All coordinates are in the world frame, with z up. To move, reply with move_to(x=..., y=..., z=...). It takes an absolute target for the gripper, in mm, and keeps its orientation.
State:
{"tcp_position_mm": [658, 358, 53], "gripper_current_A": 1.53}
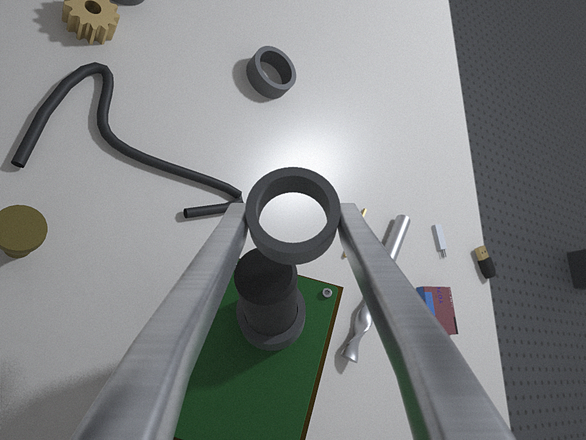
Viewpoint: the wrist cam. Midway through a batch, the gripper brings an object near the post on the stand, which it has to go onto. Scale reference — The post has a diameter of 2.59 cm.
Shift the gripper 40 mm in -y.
move_to(x=658, y=318, z=53)
